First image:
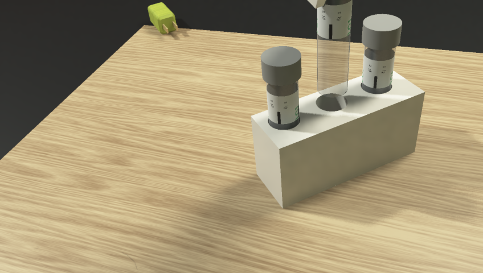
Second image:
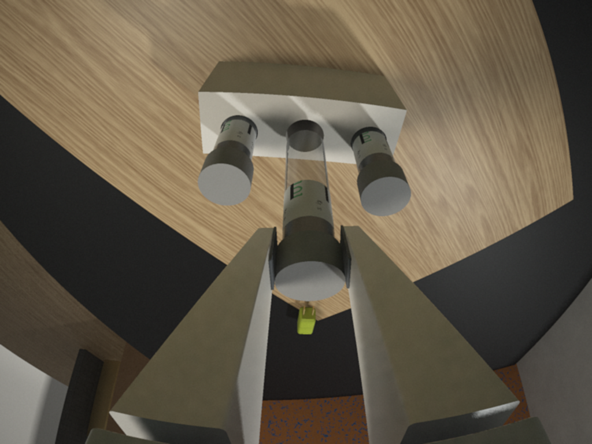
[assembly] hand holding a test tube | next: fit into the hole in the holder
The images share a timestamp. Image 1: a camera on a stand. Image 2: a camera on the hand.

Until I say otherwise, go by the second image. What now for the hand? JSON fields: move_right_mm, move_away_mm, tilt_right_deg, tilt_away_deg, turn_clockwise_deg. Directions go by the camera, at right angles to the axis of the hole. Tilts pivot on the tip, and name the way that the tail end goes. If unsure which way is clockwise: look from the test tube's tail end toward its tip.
{"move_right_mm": 0.1, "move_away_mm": 0.2, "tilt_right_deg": 0, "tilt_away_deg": 0, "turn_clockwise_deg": 0}
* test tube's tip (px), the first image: (332, 89)
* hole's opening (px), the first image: (331, 102)
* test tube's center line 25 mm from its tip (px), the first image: (333, 60)
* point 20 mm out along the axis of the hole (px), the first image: (332, 79)
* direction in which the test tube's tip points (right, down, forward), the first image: [0.10, 0.77, 0.63]
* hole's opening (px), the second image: (304, 136)
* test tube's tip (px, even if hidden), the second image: (305, 145)
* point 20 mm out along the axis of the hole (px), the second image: (305, 153)
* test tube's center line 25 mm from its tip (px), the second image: (306, 170)
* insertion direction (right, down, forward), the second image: [0.00, -0.71, 0.70]
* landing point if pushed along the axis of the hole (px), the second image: (304, 135)
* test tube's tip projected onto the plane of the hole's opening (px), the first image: (331, 102)
